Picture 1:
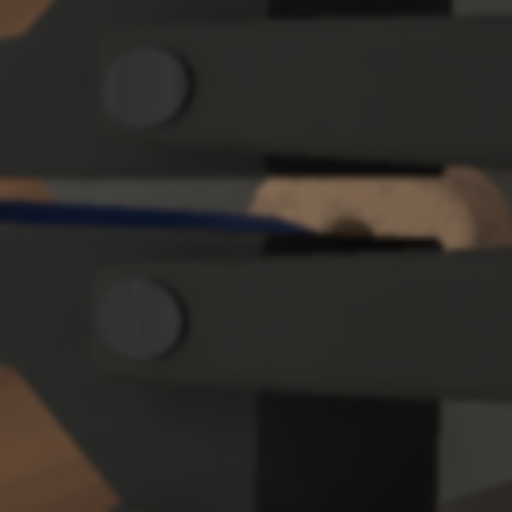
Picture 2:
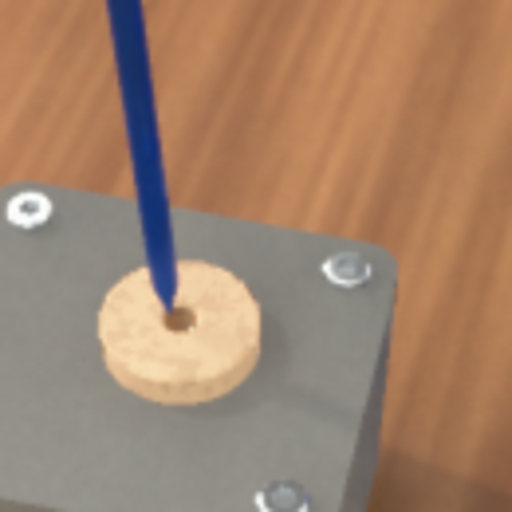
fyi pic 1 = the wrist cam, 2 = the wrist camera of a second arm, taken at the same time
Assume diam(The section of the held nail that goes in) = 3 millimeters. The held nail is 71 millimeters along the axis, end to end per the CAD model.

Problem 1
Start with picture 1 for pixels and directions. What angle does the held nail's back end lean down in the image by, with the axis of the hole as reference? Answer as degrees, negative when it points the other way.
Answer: -2
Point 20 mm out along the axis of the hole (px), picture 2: [167, 172]

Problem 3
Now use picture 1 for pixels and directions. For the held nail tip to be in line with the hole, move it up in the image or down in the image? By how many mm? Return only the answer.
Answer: 0 mm
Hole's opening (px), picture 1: [345, 239]
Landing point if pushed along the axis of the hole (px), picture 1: [332, 234]
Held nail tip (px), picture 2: [169, 312]
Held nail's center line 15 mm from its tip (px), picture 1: [146, 223]
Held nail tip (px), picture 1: [319, 233]
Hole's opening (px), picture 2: [179, 317]
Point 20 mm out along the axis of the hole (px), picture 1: [117, 232]
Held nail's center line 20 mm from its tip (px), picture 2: [147, 164]
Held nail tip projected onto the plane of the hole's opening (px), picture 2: [170, 320]

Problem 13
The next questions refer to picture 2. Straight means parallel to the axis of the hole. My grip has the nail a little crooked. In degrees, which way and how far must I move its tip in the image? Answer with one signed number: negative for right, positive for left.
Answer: 2°

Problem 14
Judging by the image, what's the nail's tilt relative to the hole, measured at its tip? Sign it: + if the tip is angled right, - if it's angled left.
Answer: 2°

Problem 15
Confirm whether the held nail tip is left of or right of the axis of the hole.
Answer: Left
